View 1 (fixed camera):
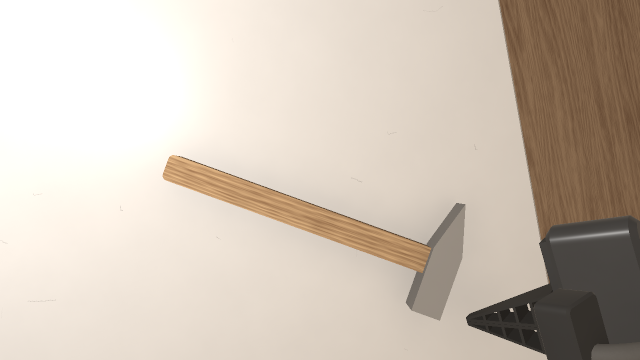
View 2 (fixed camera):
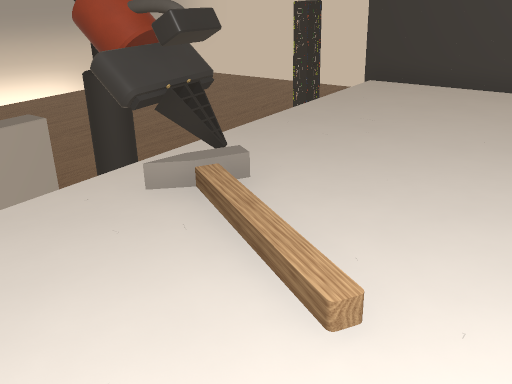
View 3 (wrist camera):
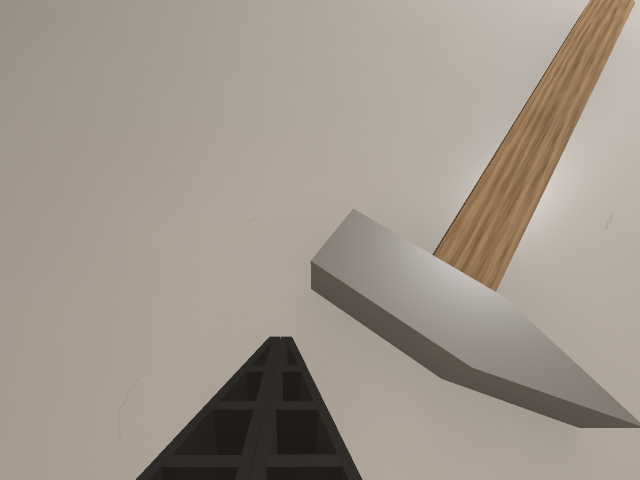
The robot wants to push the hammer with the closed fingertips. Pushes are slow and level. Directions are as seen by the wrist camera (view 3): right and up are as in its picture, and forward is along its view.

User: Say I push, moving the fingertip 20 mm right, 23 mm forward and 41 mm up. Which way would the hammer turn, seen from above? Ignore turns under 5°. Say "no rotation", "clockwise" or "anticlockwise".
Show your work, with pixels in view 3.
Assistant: The push goes from [281, 348] to [341, 222].
In view 3, it goes mostly up.
The center of mass is at [450, 274]. Projected to the push's height, it's at [454, 269].
The push's line passes left of the center of mass.
Pushing up, left of the center of mass, turns it clockwise.
Answer: clockwise
